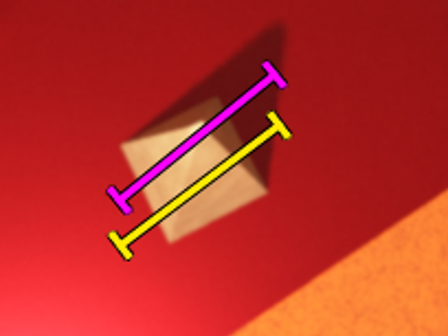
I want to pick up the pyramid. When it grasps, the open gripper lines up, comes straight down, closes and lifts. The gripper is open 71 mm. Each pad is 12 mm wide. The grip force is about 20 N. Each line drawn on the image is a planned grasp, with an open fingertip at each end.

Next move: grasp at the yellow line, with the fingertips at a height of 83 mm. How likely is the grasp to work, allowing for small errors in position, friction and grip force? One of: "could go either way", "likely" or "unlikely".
unlikely
